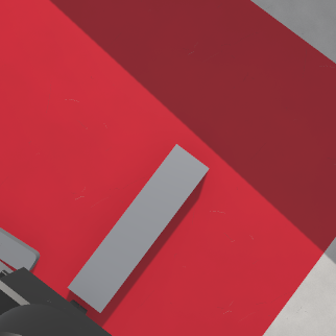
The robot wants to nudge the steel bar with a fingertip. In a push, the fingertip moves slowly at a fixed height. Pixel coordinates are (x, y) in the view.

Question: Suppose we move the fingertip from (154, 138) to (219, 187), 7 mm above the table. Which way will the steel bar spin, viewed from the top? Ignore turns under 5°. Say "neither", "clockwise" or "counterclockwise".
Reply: clockwise

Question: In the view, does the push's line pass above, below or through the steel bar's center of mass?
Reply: Above it

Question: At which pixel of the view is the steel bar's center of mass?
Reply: (139, 226)

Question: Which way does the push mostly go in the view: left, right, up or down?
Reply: right
